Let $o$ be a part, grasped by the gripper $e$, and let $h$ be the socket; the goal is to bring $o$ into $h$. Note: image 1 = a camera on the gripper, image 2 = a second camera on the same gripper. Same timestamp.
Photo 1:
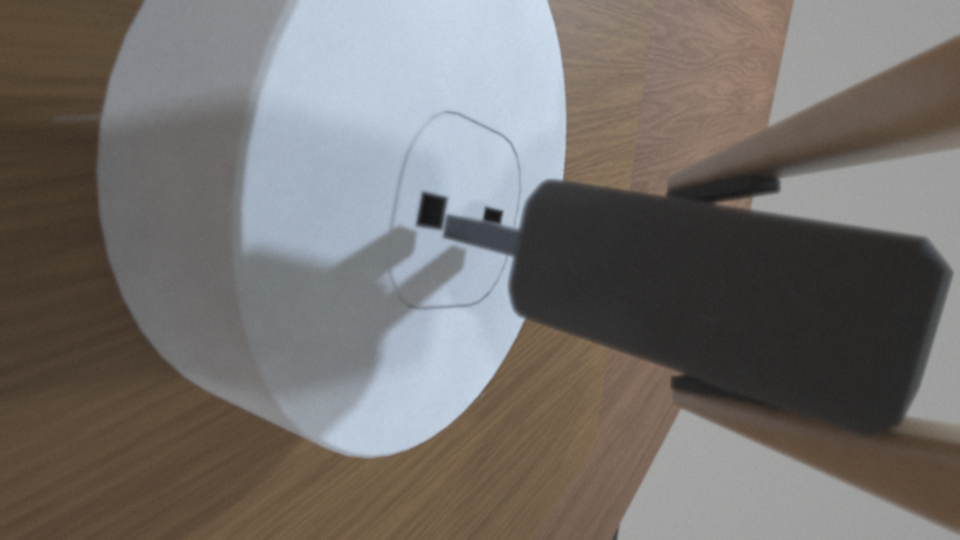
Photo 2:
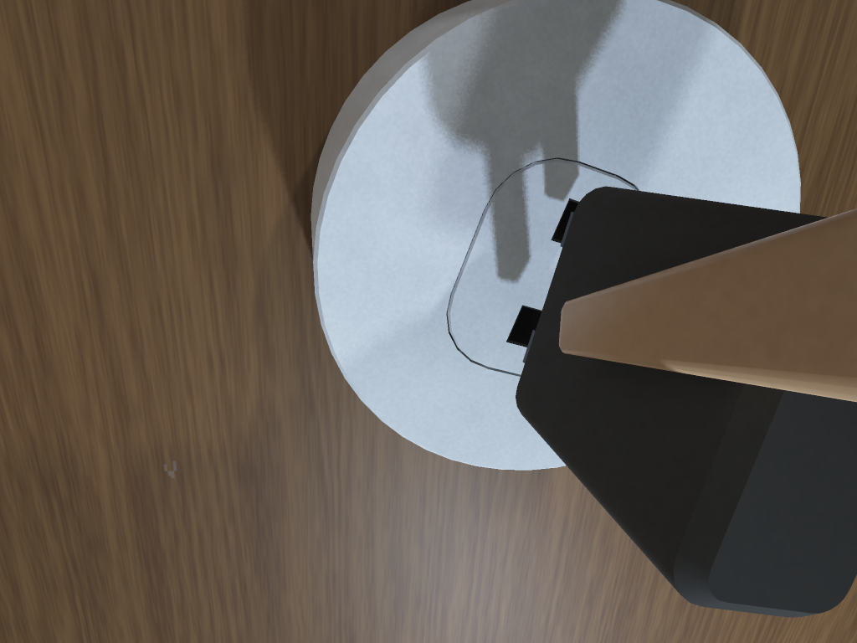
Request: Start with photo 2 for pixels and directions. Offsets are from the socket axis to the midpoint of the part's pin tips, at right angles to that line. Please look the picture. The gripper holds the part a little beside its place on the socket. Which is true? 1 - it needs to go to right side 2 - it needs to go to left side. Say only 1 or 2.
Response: 1
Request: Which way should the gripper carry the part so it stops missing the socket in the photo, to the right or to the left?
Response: It should carry it to the right.
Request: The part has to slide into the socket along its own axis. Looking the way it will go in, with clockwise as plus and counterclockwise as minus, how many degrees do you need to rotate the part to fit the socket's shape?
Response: +2°
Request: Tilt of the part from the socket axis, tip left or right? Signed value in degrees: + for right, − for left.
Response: -2
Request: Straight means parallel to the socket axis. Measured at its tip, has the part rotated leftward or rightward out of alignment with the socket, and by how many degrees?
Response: Leftward, 2°
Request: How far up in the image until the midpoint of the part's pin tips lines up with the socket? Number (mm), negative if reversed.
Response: -0.3
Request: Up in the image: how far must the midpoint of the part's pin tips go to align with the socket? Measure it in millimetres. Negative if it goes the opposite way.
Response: -0.3
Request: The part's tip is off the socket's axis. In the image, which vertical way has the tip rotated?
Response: Down
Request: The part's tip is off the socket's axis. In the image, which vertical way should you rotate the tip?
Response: Up
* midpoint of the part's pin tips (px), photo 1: [495, 232]
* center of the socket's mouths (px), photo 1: [464, 217]
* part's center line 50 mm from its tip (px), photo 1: [789, 303]
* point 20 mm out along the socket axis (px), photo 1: [563, 237]
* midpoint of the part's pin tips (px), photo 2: [555, 290]
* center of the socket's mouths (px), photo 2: [550, 277]
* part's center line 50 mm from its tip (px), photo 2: [732, 387]
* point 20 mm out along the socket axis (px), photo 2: [590, 322]
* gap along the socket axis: 6.9 mm
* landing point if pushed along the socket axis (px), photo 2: [542, 276]
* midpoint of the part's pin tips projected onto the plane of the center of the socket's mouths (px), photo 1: [463, 225]
